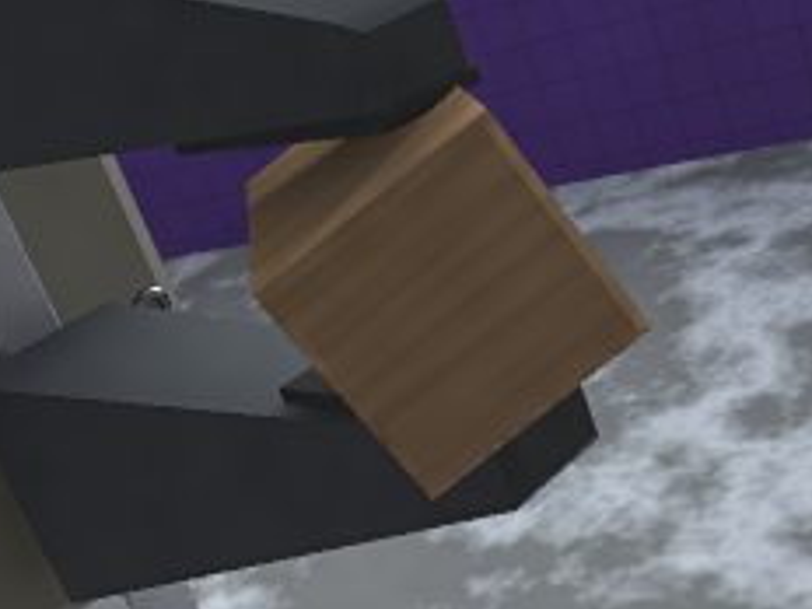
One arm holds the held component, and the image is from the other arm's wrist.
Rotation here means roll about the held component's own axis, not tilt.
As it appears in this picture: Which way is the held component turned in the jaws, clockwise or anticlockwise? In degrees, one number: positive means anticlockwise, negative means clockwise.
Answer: 18
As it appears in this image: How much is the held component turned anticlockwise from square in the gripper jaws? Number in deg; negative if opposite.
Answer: 18
